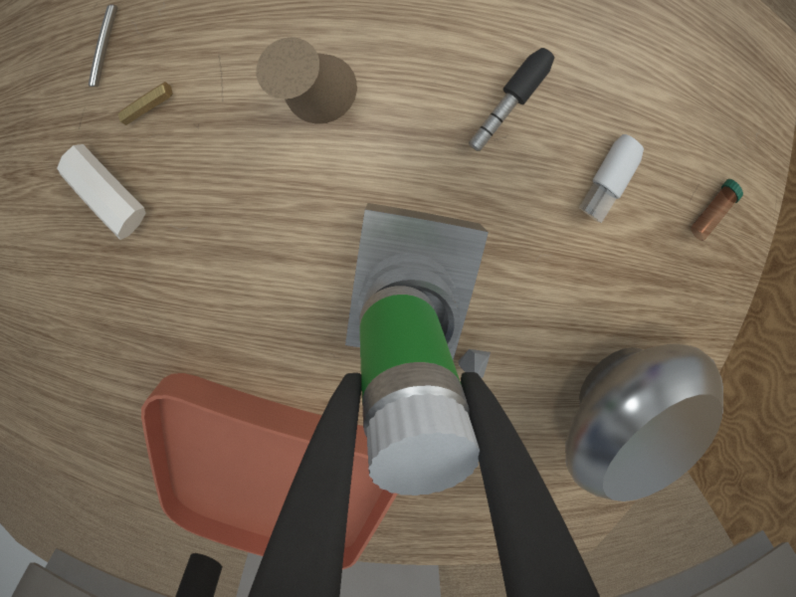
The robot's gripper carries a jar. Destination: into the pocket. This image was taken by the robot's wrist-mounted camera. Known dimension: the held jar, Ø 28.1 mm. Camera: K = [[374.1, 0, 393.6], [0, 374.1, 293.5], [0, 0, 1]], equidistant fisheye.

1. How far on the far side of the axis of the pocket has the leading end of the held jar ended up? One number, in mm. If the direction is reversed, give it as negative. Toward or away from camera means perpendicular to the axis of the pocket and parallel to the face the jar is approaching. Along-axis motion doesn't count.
-5.4
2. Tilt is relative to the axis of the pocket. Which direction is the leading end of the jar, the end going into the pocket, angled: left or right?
left
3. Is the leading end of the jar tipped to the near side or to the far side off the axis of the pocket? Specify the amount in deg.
6 degrees to the near side
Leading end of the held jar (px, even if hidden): [397, 316]
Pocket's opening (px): [410, 326]
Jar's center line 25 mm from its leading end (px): [405, 359]
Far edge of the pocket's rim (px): [411, 359]
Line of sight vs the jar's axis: 33 degrees
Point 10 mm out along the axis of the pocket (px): [411, 339]
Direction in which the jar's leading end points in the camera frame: [-0.09, -0.49, 0.87]
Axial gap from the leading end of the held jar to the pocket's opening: 1.8 mm
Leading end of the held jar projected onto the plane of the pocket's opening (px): [397, 314]
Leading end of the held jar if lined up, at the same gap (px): [410, 328]
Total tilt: 8 degrees
